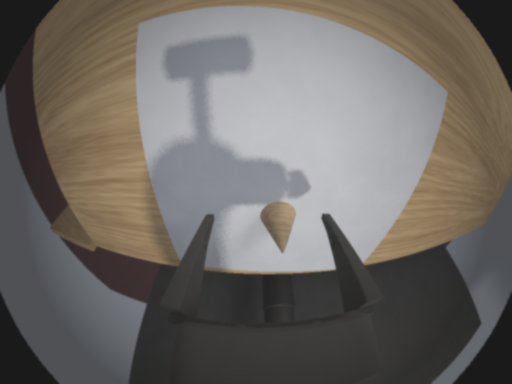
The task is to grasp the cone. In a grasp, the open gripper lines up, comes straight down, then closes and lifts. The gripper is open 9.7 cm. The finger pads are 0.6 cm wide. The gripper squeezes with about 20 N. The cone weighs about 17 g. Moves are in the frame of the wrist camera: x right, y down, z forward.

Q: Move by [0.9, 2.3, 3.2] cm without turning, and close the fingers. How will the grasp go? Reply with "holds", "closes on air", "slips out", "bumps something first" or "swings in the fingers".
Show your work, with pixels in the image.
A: Open fingertips: [229, 233] and [317, 232]
Their height above the table: 2.8 cm
Way in: clear.
The fingers overlap it by 2.5 cm from their tips.
Width at the pads: 2.1 cm
Once gripped, the pads press on it about 20° from head-on.
Weight: about 17 g
Center of mass: [279, 224], 0.0 cm horizontally from the middle of where it's gripped
The pads can hold that.
Answer: holds

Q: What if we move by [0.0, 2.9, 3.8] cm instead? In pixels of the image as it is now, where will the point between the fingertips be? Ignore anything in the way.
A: [266, 237]

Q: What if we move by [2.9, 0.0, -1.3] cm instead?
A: [304, 218]

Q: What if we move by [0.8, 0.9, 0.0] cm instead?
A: [278, 227]

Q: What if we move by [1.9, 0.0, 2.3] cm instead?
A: [285, 213]

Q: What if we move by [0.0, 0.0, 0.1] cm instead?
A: [268, 216]

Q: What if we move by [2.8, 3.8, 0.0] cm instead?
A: [298, 256]

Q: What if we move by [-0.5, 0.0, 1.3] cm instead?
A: [263, 214]

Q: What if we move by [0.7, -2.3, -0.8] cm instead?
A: [278, 189]
